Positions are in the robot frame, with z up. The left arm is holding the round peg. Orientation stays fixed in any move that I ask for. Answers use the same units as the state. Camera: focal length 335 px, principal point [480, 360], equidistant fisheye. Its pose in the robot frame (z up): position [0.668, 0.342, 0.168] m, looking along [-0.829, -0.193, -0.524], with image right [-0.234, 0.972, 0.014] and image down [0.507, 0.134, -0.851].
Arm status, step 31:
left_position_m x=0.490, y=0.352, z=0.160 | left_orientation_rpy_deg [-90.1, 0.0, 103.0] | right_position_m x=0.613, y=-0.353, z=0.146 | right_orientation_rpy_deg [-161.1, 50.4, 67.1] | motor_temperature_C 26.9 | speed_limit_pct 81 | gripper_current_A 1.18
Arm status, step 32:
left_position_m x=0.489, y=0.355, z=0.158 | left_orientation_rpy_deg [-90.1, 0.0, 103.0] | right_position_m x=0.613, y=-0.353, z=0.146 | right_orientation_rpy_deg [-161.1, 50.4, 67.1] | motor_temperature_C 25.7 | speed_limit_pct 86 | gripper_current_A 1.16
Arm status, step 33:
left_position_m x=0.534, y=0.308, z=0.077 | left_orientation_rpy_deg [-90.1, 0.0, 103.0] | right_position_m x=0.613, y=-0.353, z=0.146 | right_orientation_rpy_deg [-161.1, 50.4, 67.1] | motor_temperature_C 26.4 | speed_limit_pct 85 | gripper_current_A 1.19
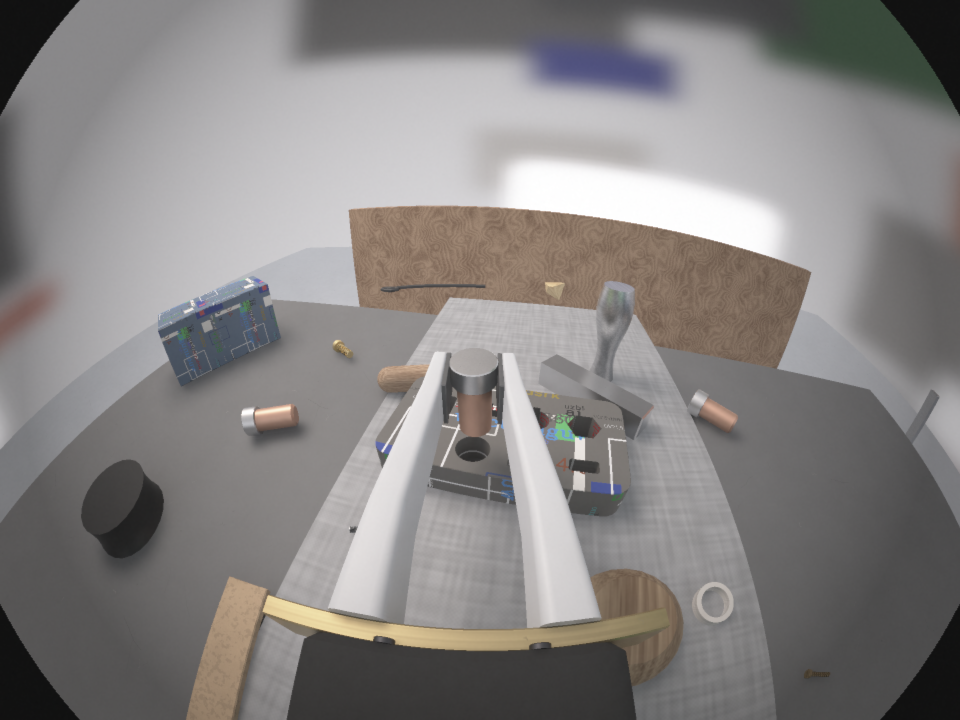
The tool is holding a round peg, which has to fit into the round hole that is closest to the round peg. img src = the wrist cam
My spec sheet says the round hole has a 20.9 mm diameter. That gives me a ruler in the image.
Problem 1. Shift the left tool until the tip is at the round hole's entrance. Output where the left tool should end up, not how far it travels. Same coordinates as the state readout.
x=0.531, y=0.306, z=0.056
